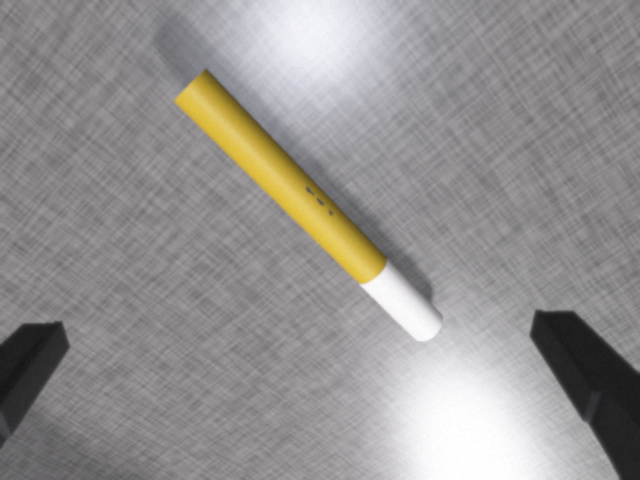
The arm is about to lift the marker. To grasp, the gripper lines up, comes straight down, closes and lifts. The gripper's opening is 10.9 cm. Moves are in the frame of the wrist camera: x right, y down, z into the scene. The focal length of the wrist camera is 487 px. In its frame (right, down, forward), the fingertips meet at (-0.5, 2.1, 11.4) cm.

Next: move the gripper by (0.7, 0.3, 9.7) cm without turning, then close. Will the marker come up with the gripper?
Yes.

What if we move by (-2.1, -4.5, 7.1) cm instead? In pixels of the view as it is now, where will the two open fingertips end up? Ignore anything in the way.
(108, 179) and (396, 173)

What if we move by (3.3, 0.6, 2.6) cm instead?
(229, 336) and (605, 327)

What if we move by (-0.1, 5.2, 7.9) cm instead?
(168, 426) and (442, 419)
